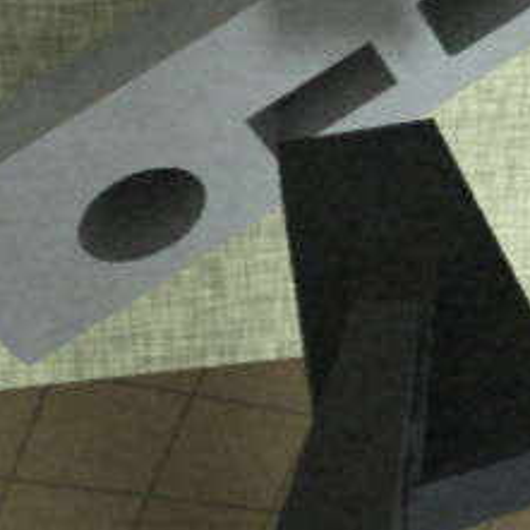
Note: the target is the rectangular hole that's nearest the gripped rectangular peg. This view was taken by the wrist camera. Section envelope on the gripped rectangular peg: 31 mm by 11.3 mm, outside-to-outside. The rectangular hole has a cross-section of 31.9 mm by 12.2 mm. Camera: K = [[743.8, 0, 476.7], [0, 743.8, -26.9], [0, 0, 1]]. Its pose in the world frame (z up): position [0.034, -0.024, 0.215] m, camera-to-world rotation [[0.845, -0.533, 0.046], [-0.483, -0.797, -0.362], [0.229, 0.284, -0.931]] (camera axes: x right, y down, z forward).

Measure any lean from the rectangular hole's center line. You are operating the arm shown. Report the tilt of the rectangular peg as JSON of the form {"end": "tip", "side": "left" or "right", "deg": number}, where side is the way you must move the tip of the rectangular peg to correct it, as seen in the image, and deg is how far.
{"end": "tip", "side": "right", "deg": 5}
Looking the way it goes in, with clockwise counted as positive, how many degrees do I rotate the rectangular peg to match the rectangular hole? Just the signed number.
-30
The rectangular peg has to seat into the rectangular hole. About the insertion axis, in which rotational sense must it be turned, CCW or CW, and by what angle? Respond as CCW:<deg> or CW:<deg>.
CCW:30
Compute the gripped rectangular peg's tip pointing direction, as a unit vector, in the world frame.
[-0.05, 0.10, -0.99]
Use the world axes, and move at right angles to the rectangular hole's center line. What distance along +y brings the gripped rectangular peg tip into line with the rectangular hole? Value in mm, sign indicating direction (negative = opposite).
5
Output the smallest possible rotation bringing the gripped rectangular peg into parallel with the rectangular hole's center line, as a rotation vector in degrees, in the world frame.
[-6, -3, 0]
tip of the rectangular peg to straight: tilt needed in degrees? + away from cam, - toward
+4°
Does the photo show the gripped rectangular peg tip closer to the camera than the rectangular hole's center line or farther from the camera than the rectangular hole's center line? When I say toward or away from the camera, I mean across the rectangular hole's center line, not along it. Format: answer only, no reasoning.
farther
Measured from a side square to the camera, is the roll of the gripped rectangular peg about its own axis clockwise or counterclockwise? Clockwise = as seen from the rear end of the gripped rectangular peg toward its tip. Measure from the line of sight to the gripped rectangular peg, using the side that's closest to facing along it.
clockwise
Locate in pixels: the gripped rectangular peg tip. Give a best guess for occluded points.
(357,151)
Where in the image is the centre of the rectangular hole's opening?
(323,101)
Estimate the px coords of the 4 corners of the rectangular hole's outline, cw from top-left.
(244,120), (369,41), (398,82), (277,160)
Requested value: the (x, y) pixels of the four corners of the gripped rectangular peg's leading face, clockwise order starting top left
(281,143), (427,120), (427,158), (284,184)
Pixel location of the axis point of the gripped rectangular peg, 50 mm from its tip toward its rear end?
(419,346)
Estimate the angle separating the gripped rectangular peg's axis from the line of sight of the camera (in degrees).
35°
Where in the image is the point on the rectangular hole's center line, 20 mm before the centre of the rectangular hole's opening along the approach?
(326,146)
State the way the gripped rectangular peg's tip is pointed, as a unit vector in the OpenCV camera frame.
[-0.32, -0.34, 0.89]
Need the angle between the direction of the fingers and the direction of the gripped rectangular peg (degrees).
19°
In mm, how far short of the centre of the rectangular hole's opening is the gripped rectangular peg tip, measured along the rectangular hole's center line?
18 mm
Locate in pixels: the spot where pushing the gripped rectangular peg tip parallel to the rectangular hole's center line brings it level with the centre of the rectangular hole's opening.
(350,110)
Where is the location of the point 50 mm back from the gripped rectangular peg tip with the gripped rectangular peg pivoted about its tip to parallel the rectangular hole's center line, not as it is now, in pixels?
(386,334)
